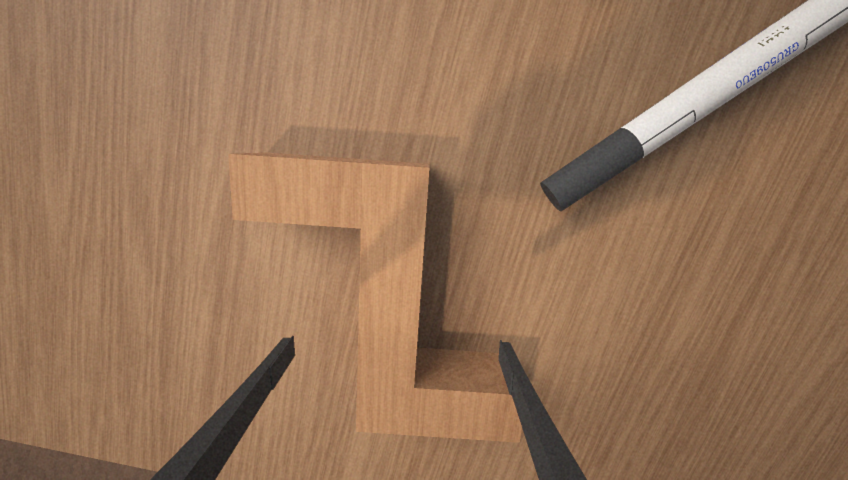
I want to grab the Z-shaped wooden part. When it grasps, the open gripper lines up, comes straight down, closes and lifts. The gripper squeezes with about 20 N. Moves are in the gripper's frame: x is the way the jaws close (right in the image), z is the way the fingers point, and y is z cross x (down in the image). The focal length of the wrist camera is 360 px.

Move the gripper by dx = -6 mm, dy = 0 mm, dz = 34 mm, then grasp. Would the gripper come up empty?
No.

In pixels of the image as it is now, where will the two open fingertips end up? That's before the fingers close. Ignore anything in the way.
[310, 303] and [471, 306]
